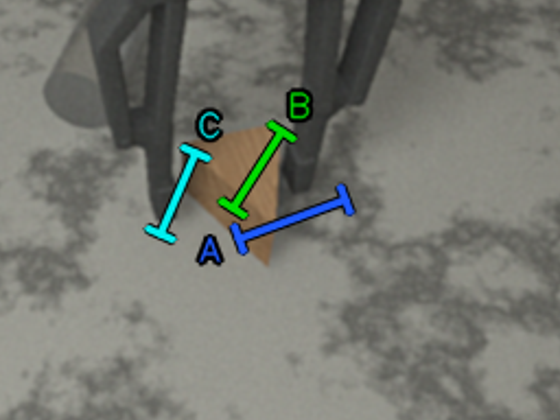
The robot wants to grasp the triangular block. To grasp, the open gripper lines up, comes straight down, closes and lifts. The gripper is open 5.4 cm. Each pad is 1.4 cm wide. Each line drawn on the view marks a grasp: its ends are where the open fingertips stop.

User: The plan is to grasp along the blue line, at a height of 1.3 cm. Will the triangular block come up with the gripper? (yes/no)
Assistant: yes
